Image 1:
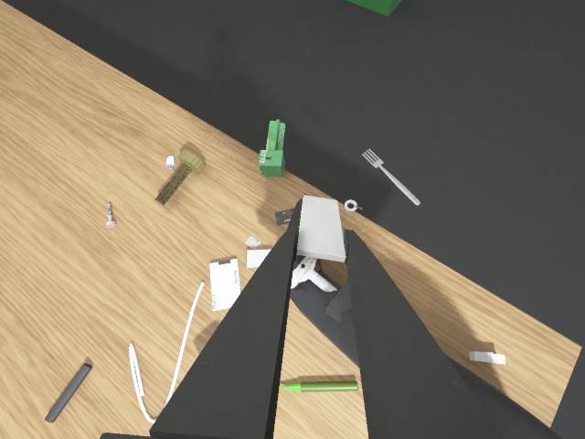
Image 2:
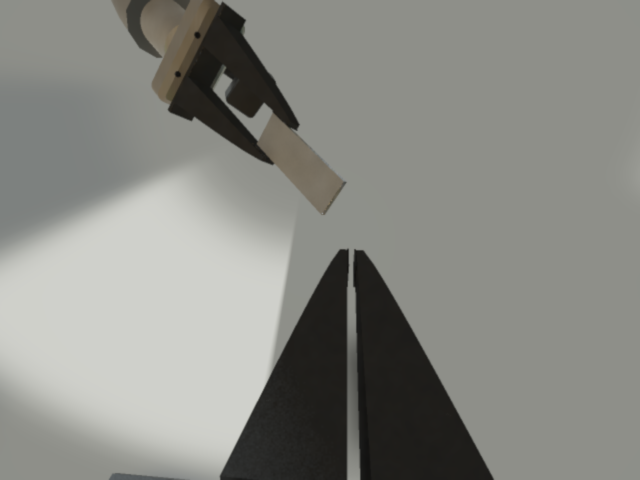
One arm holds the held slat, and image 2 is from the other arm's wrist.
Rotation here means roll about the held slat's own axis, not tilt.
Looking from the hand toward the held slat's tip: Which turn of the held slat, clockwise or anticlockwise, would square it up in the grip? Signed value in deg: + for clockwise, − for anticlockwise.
-7
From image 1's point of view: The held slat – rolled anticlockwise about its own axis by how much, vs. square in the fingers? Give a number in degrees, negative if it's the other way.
-7
